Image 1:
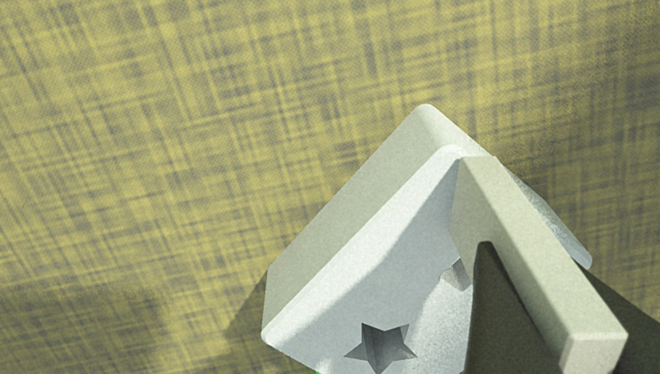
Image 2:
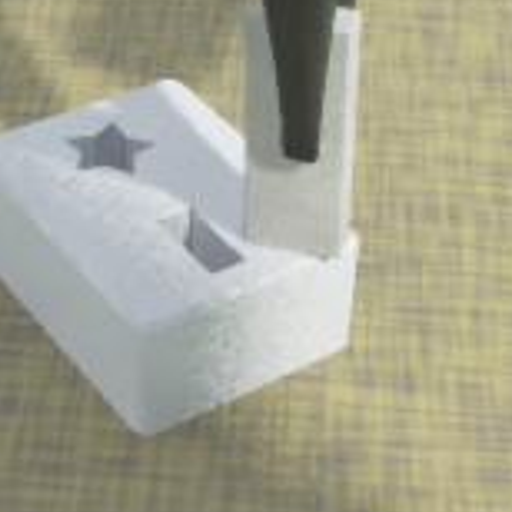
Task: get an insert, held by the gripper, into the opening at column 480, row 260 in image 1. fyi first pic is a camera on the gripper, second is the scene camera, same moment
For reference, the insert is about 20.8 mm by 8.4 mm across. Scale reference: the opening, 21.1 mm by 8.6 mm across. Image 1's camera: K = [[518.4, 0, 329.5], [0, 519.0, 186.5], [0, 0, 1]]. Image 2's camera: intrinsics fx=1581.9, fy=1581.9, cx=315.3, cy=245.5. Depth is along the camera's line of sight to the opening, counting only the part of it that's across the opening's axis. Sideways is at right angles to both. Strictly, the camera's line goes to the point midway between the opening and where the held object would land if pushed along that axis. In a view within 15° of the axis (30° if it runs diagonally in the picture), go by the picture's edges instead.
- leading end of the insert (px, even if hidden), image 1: [470, 194]
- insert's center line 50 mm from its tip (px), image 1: [565, 361]
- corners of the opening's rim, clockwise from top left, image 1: [439, 278], [500, 223], [523, 241], [462, 294]
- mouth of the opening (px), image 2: [201, 238]
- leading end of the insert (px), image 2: [296, 240]
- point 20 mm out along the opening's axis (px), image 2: [203, 160]
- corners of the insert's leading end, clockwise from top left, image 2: [257, 221], [346, 238], [337, 259], [247, 241]
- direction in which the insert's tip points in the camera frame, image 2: [-0.03, 0.78, 0.62]
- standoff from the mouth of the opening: 0.001 m
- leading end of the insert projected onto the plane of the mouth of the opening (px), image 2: [296, 242]
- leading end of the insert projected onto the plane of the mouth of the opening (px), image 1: [470, 193]

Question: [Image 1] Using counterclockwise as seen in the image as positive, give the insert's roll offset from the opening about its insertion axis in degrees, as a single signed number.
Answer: 38

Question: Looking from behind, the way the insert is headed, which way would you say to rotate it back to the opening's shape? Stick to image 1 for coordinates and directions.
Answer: Clockwise.

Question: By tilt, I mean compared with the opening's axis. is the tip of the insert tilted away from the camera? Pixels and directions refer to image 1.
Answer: no

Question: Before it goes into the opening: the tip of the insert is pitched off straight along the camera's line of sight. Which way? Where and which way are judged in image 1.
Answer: Toward the lens

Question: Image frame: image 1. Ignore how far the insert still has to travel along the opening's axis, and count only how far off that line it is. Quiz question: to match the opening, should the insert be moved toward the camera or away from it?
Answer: Away from it

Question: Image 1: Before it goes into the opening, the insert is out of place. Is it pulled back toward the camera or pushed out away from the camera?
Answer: Pulled back

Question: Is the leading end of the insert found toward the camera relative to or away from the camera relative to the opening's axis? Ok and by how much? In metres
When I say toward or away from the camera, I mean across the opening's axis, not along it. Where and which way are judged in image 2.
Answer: 0.000 m

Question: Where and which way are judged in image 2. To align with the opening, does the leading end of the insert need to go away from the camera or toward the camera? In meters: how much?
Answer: 0.000 m
